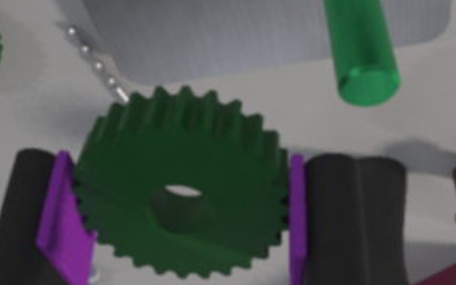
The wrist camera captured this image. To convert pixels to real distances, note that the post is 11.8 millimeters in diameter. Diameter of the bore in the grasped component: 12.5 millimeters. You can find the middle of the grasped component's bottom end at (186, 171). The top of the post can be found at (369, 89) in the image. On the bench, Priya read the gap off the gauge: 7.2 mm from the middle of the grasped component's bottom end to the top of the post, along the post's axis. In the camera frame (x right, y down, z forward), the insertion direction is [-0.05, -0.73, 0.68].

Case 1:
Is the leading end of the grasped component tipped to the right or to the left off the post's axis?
right

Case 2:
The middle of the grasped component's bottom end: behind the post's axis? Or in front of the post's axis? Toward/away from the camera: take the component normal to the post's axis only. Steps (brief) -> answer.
Leading end at (186, 171), post at (369, 89)
Gap along the axis ≈ 7.2 mm
Pushed straight on, it lands at (188, 141)
Its miss has a component of 40.5 px away from the viewer
Scale that way ≈ 3.27 px/mm
Offset = 40.5 / 3.27 = 12.4 mm
=> behind

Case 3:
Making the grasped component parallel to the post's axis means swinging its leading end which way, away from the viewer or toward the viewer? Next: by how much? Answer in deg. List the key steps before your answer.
If it were straight, the grasped component would be seen about 58° from end-on
It's seen about 43° from end-on
Its tail end leans 58 - 43 = 15° toward the viewer, so its leading end points away from the viewer
=> toward, 15°
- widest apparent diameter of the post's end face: 55 px
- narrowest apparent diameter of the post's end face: 35 px
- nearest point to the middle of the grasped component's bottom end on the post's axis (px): (376, 121)
